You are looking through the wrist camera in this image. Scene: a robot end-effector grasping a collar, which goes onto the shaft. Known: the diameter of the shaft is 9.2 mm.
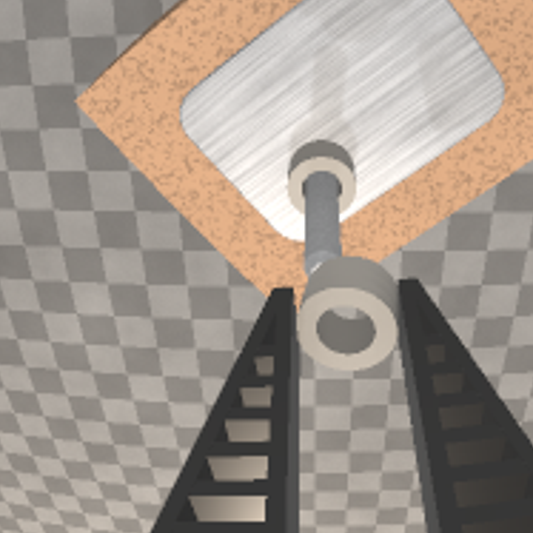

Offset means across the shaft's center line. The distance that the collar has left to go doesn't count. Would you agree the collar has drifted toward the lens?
Yes
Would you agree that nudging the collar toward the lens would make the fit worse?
Yes
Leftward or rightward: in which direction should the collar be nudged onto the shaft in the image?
Leftward
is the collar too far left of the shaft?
no
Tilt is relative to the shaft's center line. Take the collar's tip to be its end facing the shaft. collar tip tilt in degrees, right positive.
8
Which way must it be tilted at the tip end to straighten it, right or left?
left
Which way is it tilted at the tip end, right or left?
right
